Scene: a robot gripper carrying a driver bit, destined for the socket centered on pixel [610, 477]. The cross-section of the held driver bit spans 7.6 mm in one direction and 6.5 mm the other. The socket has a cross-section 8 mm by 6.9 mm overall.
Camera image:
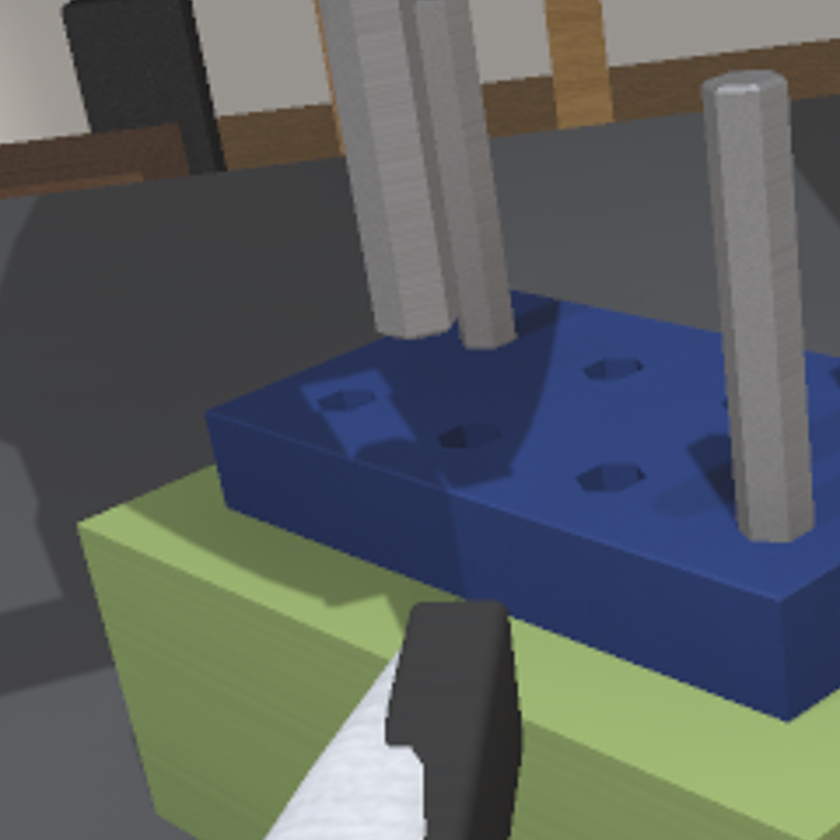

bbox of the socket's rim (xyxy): [575, 464, 645, 491]
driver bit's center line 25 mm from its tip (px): [370, 29]
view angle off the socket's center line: 66°
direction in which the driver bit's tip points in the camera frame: [0.12, 0.87, 0.48]
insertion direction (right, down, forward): [0.12, 0.87, 0.48]
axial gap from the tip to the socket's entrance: 27.4 mm
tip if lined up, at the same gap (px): [580, 224]
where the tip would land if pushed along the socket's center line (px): [466, 604]
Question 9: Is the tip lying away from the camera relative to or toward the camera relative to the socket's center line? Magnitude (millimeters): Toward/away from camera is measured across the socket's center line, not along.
toward, 24.8 mm
